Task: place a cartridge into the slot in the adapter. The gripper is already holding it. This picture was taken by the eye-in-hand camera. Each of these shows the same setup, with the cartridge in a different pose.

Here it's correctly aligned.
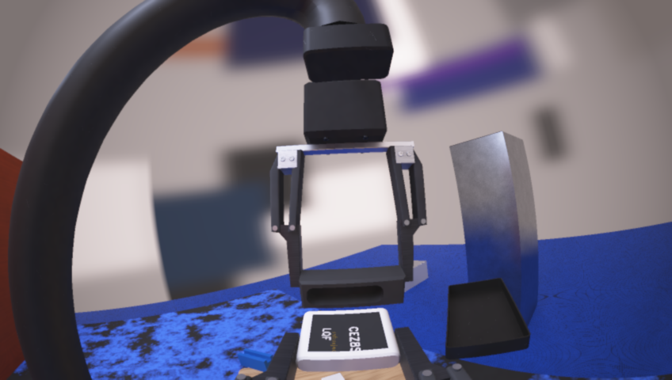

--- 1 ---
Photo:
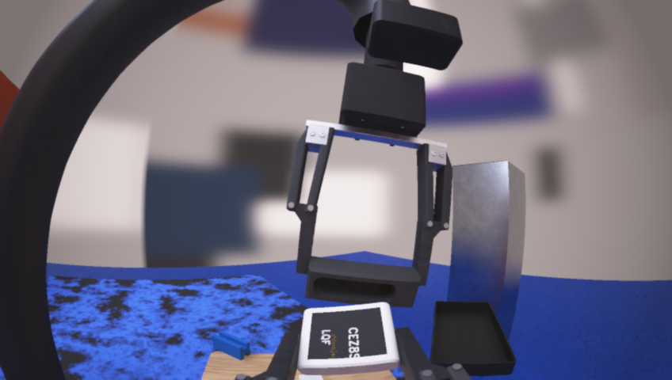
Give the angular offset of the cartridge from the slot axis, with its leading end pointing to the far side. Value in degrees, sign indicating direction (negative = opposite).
-14.2
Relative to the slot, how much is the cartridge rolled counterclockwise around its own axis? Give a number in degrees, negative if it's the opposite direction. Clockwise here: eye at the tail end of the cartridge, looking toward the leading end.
+15.7
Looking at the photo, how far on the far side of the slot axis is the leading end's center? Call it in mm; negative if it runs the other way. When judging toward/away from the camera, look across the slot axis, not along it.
+6.1
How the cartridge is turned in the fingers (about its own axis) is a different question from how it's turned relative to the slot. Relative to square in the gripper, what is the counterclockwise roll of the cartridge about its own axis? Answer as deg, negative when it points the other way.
+5.1

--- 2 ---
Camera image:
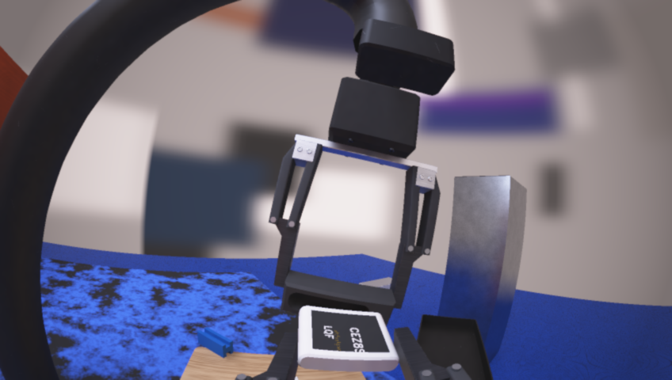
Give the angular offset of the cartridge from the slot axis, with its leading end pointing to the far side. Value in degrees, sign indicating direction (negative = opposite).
-1.5
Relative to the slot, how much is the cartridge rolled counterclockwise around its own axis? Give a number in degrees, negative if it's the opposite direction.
0.0
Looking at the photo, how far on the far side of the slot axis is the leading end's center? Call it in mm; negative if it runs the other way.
-2.8
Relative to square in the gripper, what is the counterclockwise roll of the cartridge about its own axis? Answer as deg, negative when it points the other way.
-14.9

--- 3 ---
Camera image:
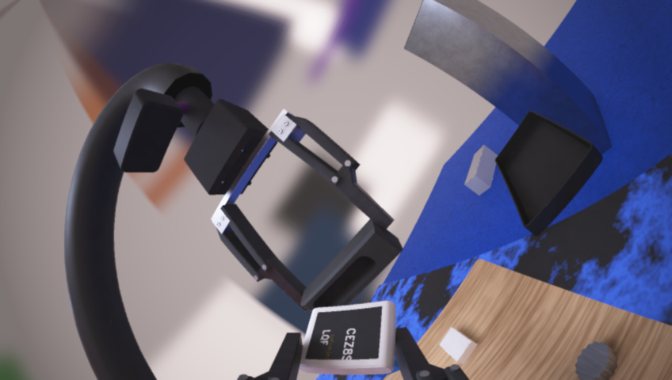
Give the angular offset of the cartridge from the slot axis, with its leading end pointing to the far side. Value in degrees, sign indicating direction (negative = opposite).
-16.0
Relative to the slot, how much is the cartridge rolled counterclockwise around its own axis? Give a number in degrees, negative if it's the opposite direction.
-31.0
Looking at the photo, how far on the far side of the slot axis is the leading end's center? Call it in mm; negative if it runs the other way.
+6.8
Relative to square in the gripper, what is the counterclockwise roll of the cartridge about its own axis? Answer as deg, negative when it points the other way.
+19.8

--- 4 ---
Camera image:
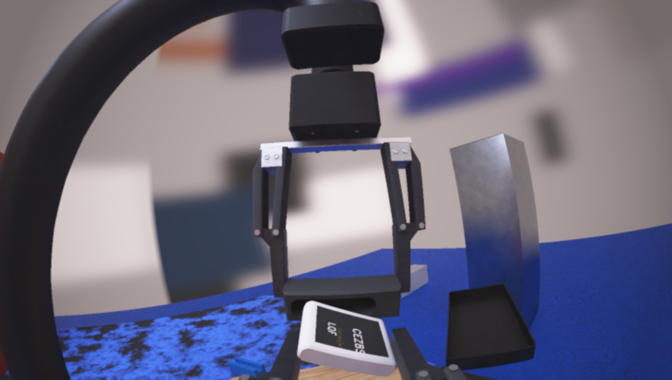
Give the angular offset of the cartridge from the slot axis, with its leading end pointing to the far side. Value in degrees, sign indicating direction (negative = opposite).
-0.1
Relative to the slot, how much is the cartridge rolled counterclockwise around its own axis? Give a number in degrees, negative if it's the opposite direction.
-23.6
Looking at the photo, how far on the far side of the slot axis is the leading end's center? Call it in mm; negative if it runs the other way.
+4.0
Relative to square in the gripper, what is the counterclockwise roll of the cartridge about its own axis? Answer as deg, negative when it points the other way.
-23.6

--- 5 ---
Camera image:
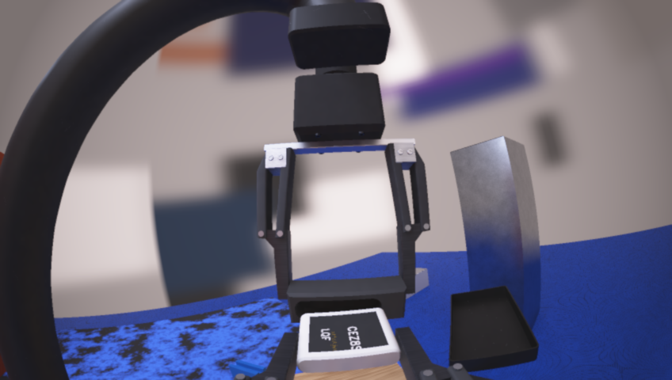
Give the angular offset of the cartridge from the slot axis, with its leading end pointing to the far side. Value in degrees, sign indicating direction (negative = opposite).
+0.7
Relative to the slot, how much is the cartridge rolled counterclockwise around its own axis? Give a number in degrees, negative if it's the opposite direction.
0.0
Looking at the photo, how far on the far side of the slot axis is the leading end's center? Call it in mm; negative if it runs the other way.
+4.6
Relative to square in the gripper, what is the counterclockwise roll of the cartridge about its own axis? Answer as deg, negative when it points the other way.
0.0

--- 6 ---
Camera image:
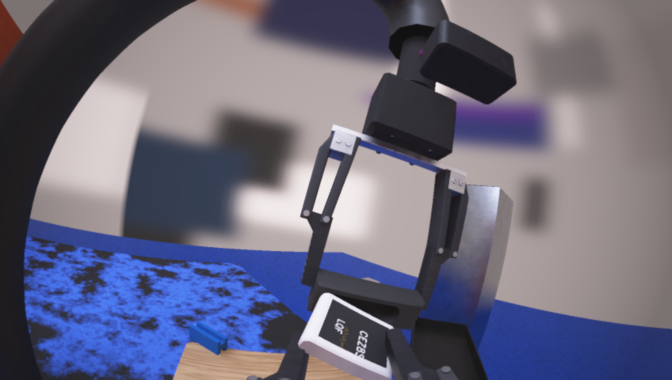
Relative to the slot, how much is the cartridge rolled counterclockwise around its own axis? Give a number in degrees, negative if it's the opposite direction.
-11.7
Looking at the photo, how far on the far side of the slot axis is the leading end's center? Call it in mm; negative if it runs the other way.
+0.6
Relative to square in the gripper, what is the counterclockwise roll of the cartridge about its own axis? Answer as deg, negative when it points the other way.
-31.6

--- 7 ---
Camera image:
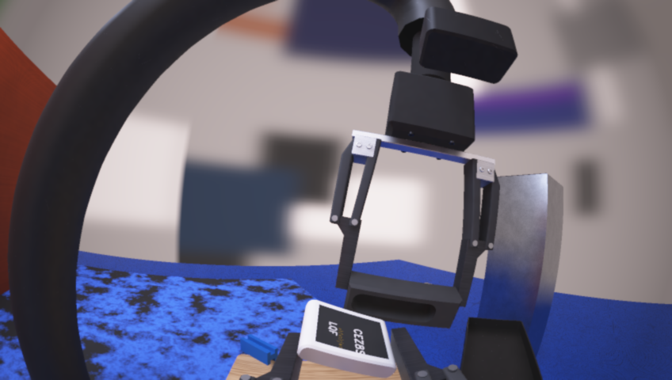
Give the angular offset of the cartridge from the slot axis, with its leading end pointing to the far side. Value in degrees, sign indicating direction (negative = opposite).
-1.5
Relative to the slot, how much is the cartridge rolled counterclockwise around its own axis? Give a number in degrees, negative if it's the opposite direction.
-13.0
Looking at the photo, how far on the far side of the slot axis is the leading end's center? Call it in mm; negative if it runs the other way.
+3.9
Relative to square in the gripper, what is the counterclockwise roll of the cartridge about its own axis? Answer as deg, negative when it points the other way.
-24.9
